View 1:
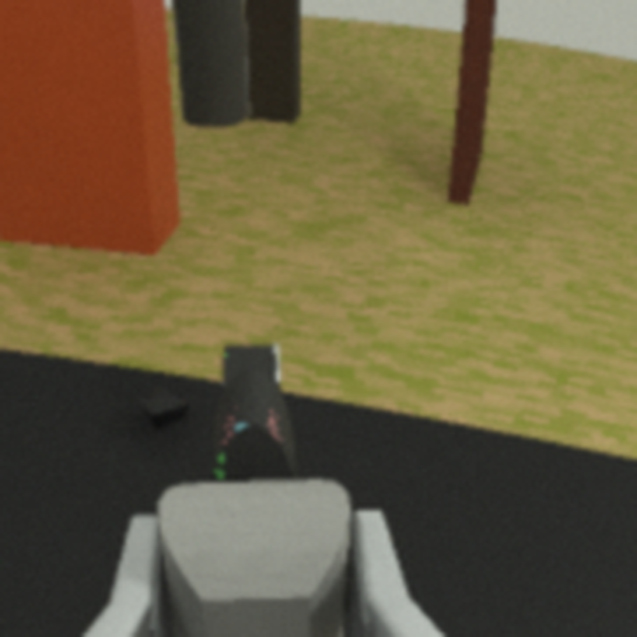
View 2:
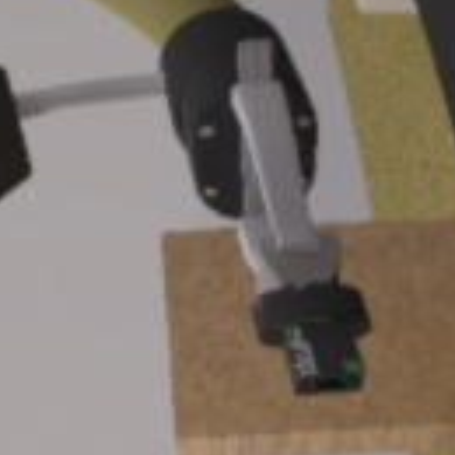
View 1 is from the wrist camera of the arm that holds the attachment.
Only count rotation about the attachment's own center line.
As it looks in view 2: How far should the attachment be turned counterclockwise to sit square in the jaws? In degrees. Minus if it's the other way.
0
